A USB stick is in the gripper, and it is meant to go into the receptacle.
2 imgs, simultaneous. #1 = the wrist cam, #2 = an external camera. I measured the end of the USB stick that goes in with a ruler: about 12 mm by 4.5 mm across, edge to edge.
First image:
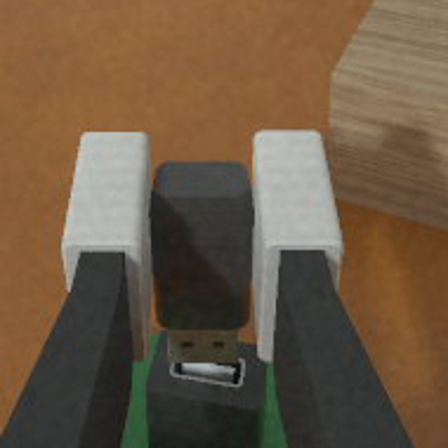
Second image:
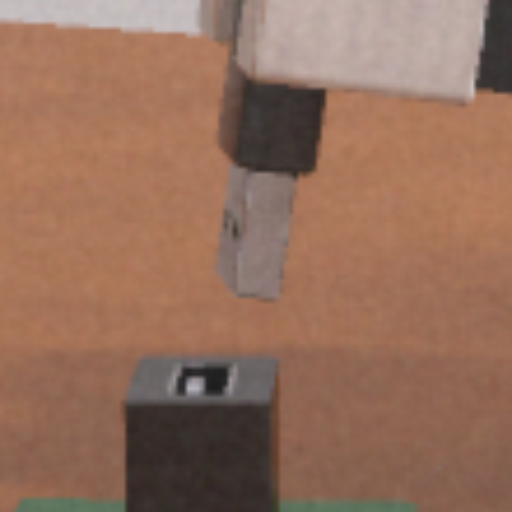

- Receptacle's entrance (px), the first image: (207, 367)
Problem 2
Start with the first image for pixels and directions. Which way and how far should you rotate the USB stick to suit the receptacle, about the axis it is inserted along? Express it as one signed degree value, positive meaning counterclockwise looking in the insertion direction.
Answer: -11°
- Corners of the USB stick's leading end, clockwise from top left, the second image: (213, 272), (260, 278), (279, 302), (231, 296)
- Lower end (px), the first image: (202, 351)
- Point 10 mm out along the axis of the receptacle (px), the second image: (202, 274)
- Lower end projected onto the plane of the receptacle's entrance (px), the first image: (203, 387)
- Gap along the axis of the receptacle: 8.8 mm
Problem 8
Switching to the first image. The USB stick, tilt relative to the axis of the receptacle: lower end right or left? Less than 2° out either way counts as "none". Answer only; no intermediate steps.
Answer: none
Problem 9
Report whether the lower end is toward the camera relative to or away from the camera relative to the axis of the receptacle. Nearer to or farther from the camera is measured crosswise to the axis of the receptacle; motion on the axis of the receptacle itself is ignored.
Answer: Toward
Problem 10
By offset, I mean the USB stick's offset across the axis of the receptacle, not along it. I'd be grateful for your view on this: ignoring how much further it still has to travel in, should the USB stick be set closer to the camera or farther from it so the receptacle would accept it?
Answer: farther
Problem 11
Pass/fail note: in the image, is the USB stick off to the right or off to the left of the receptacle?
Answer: Off to the left
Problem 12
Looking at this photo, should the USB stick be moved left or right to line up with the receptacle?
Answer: It should be moved right.
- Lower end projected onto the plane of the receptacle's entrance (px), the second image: (246, 379)
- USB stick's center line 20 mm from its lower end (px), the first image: (202, 278)
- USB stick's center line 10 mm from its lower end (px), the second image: (261, 181)
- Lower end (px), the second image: (246, 287)
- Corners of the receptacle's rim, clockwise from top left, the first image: (178, 351), (242, 362), (238, 385), (172, 373)
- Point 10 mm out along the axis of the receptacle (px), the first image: (207, 327)
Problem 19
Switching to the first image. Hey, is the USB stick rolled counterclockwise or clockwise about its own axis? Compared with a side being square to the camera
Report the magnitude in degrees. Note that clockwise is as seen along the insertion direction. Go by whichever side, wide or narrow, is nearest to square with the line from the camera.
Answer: 0°
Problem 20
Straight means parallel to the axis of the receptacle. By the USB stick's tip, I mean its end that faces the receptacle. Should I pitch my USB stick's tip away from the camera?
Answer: No.
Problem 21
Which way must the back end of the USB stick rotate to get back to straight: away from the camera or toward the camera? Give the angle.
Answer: Away from the camera, 8°
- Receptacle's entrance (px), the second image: (203, 379)
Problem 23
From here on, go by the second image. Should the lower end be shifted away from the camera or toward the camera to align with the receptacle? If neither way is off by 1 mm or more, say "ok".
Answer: ok
